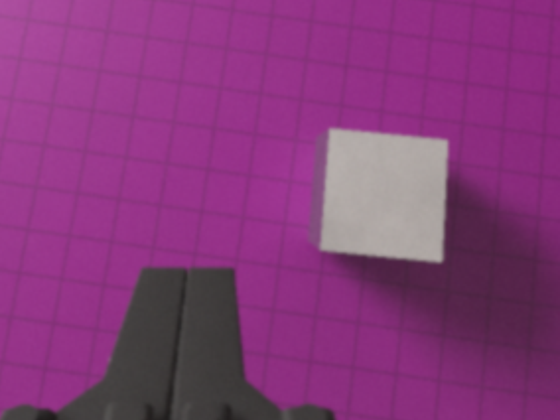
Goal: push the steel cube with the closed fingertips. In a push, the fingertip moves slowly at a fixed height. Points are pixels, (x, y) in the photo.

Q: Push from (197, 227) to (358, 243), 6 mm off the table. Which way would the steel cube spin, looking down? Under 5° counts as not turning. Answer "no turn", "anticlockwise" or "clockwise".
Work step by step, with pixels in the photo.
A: In the photo, it goes mostly right.
The center of mass is at (373, 193). Projected to the push's height, it's at (365, 193).
The push's line passes below the center of mass.
Pushing right, below the center of mass, turns it counterclockwise.
Answer: anticlockwise
